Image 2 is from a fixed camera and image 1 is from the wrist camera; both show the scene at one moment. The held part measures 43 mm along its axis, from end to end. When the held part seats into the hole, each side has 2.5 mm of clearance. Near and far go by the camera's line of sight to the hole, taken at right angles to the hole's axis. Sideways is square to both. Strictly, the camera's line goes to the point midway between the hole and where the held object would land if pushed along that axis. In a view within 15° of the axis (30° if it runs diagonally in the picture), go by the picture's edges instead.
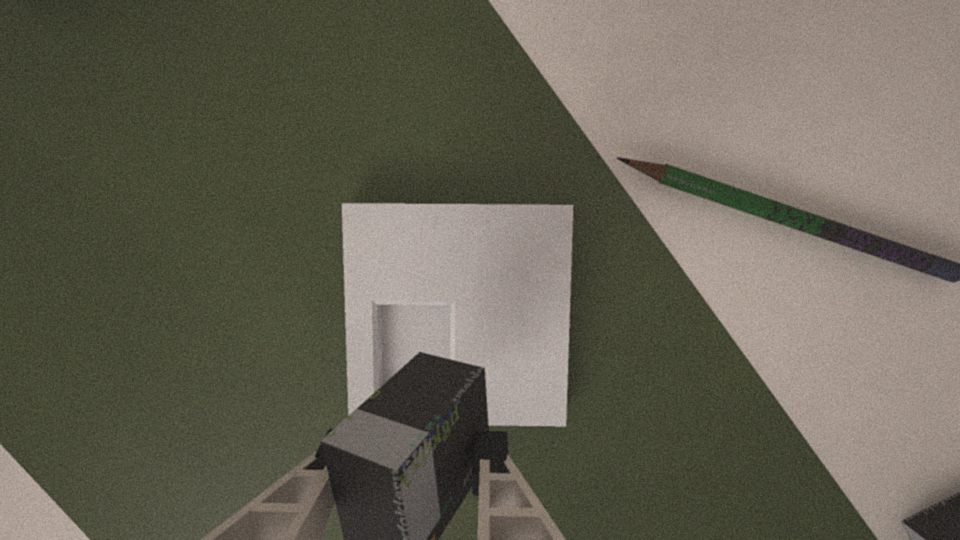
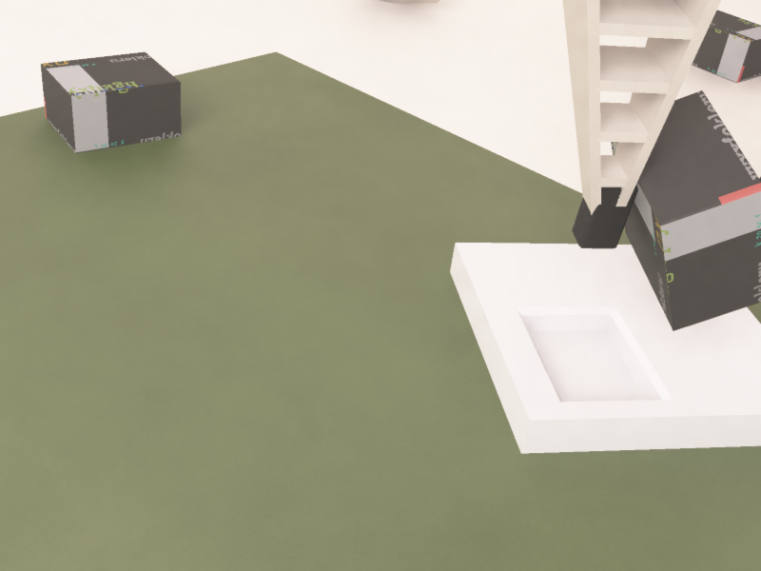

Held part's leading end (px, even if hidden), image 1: [456, 404]
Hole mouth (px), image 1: [413, 355]
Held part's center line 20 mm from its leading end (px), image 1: [421, 446]
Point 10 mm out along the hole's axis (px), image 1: [409, 364]
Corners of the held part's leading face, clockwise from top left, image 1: [421, 352], [484, 367], [490, 454], [432, 435]
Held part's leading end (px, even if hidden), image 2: [691, 266]
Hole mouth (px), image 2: [590, 350]
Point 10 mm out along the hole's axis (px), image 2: [598, 321]
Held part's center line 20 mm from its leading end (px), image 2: [687, 218]
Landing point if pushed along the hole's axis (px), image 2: [658, 362]
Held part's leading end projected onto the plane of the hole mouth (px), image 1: [461, 370]
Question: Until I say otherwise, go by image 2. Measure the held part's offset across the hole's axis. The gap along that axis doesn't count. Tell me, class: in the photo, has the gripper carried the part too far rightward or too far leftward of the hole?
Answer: It has carried it too far rightward.
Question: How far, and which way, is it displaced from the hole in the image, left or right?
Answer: 18.6 mm right
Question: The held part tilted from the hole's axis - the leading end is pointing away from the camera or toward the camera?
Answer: Away
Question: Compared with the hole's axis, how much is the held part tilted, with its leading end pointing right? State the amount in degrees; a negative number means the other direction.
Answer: 14
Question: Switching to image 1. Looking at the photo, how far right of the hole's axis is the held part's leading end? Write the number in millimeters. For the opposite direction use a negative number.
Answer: 19.2
